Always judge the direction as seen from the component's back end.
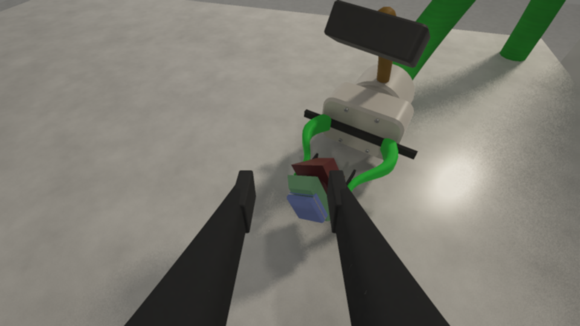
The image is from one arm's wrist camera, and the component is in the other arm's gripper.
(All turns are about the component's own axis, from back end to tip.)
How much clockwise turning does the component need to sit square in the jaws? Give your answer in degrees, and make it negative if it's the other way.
-30
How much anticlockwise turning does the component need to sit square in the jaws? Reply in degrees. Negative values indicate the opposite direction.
30
